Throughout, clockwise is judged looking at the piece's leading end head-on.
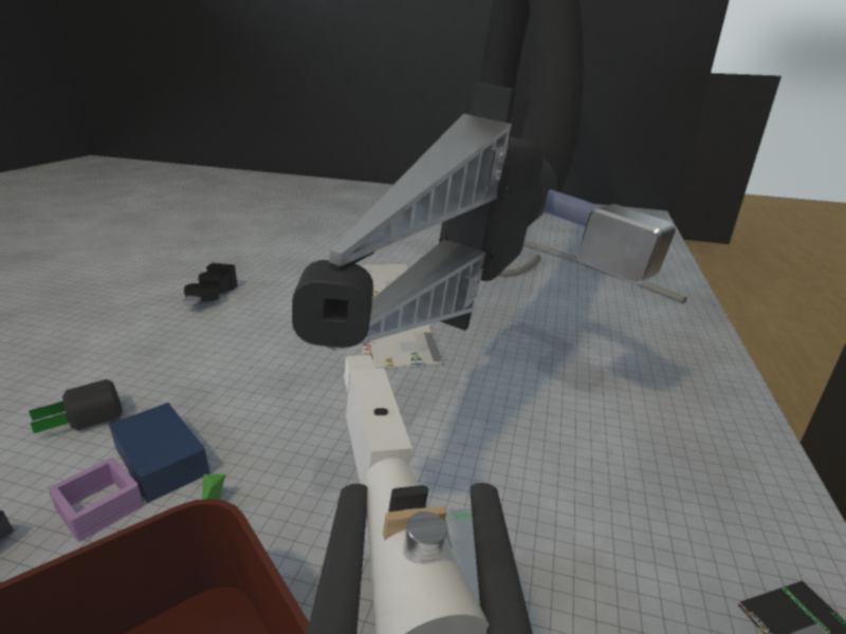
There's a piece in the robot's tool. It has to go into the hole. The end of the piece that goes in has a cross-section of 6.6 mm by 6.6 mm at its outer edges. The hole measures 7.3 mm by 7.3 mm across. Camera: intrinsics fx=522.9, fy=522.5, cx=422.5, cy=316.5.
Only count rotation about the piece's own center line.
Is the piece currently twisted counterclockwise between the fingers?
yes
